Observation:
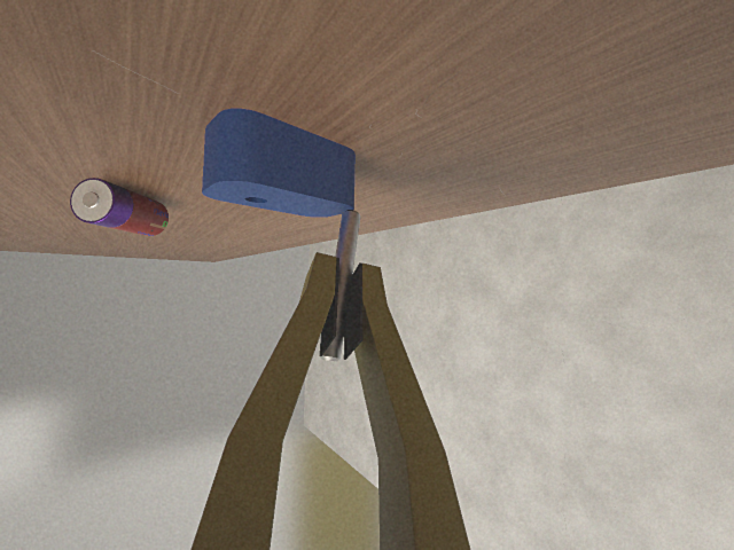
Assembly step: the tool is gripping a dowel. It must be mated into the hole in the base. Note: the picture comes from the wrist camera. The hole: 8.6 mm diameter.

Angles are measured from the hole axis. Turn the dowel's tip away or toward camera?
toward
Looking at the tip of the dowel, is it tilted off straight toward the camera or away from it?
Away
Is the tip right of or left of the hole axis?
Right
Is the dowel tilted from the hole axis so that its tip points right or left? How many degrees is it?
Right, 8°
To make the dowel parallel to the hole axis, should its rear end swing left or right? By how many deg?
Right, 8°
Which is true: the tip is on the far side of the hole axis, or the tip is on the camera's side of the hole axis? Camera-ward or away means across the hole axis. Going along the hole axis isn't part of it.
Far side
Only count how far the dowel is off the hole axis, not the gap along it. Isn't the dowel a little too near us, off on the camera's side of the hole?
No
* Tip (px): (351, 212)
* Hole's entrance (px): (256, 200)
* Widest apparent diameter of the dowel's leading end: 13 px
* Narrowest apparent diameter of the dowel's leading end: 6 px
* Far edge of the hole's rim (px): (257, 202)
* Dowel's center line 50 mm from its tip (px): (334, 325)
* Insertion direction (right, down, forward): [0.02, -1.00, 0.06]
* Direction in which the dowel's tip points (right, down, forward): [0.13, -0.94, 0.31]
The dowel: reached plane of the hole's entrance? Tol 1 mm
Yes
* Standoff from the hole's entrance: 1 mm
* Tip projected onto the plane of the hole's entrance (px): (351, 210)
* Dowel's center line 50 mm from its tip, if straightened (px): (348, 326)
